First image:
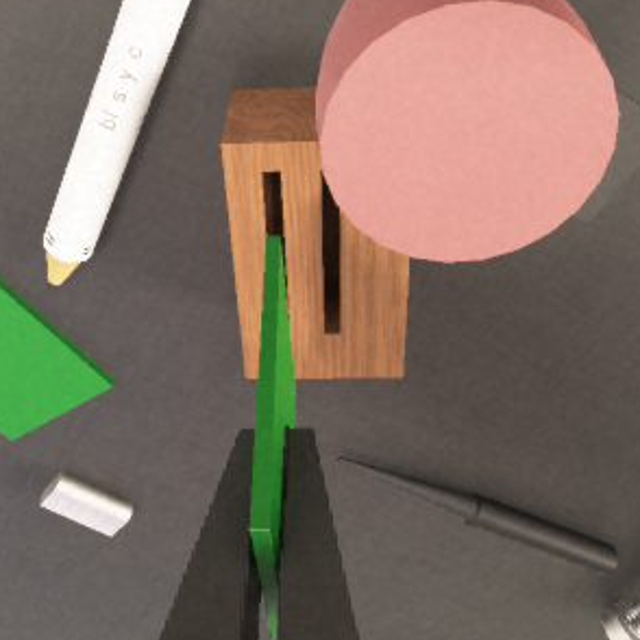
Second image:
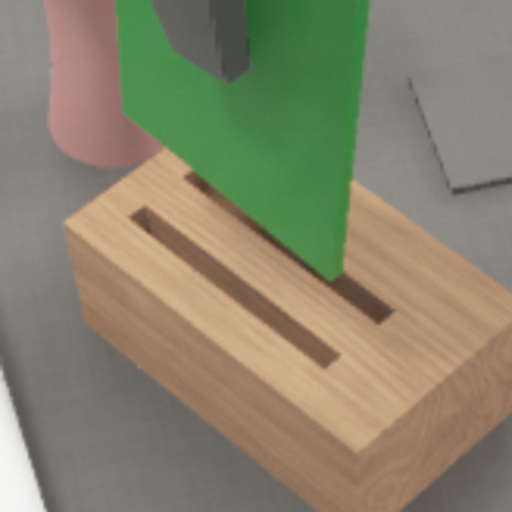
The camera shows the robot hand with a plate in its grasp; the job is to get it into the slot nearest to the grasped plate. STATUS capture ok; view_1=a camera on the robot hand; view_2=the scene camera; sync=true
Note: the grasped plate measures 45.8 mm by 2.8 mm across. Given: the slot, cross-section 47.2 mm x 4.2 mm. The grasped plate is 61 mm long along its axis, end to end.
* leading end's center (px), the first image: (282, 316)
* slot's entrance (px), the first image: (276, 259)
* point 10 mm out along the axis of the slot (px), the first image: (275, 285)
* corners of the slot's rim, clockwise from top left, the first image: (261, 171), (280, 171), (290, 334), (273, 335)
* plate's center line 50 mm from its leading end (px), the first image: (275, 536)
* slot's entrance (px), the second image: (232, 284)
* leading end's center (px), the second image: (230, 191)
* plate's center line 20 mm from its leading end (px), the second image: (231, 106)
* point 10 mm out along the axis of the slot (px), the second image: (227, 244)
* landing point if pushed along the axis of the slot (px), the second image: (239, 277)
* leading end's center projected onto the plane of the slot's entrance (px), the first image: (285, 258)

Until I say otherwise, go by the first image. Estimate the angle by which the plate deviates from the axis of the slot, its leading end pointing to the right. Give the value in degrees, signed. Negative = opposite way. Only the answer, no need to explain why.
-1

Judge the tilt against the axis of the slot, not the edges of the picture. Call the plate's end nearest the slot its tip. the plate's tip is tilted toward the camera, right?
yes

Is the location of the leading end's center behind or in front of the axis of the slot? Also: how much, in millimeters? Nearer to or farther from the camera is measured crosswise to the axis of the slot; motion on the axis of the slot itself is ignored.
in front, 0.4 mm

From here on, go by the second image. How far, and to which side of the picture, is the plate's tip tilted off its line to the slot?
4° to the left

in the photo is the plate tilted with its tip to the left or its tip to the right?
left
